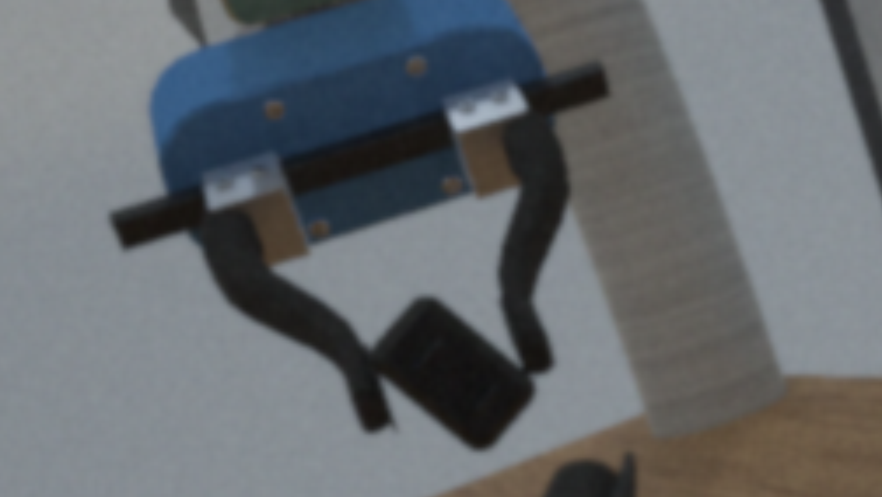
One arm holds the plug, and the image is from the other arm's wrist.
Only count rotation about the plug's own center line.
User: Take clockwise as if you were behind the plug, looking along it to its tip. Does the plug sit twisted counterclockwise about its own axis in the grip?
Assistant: No

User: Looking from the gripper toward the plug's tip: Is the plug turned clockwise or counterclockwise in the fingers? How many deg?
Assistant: Clockwise, 30.6 degrees

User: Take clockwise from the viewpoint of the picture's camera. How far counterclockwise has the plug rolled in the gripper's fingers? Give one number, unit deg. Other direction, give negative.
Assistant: 30.6

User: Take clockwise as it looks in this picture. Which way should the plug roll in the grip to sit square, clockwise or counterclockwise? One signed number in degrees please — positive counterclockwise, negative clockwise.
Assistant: -30.6
